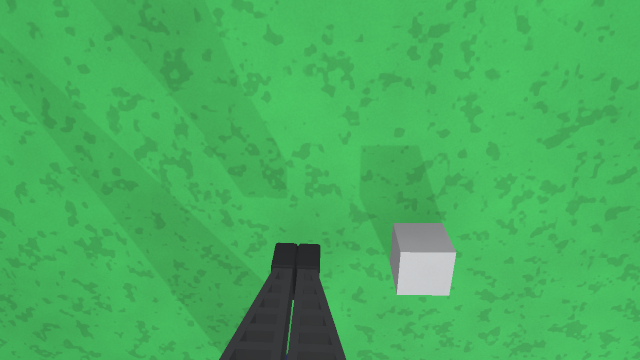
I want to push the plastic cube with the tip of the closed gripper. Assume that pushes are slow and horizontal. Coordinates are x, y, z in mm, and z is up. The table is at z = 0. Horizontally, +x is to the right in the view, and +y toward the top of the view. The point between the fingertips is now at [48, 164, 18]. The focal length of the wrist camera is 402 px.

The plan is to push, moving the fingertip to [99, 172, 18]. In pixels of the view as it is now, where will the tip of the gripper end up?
[416, 245]

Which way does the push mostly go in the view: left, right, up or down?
right

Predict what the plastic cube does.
It slides, and turns clockwise by about 25° (seen from above).

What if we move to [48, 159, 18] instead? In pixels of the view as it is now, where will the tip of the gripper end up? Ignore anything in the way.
[298, 268]
